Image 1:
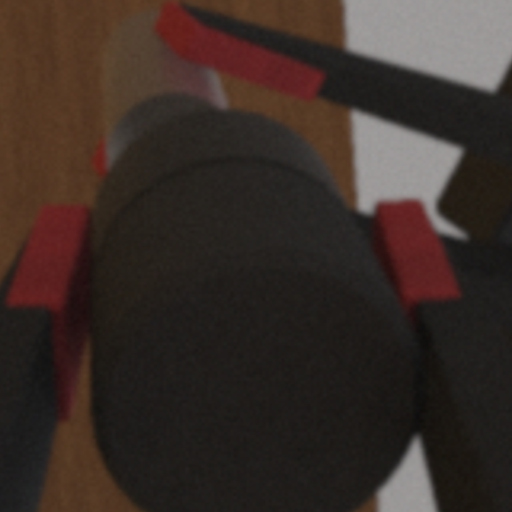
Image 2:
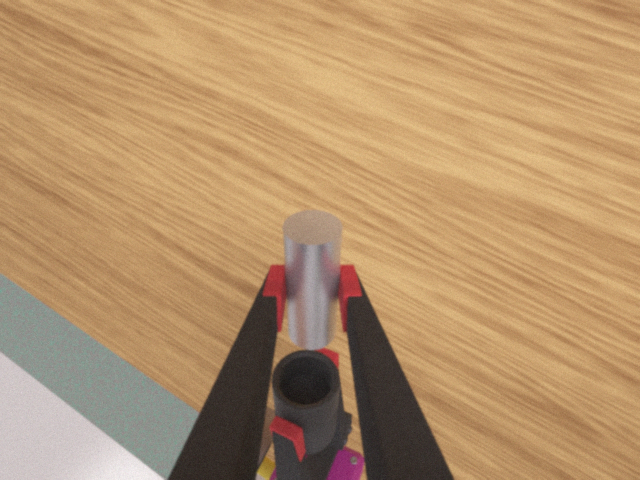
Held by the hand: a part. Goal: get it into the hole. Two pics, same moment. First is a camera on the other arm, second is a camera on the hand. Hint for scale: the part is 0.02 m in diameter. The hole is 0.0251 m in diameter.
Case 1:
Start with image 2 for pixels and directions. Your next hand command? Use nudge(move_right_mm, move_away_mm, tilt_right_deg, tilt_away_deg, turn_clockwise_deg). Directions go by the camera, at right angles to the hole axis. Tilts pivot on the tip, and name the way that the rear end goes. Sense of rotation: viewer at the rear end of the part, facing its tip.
nudge(-2.8, -2.4, 0, 0, 0)
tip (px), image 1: (174, 156)
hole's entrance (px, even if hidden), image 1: (217, 227)
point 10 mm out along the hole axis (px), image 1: (209, 198)
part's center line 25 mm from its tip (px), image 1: (164, 106)
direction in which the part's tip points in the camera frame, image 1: [0.13, 0.31, -0.94]
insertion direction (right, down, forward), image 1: [0.13, 0.31, -0.94]
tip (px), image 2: (312, 329)
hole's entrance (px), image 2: (305, 377)
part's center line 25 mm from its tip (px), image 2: (312, 287)
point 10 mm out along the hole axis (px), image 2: (305, 364)
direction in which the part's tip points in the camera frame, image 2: [-0.02, 0.79, 0.61]
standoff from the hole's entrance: 31.2 mm
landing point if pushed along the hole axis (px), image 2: (311, 372)
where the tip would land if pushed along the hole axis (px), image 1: (190, 239)
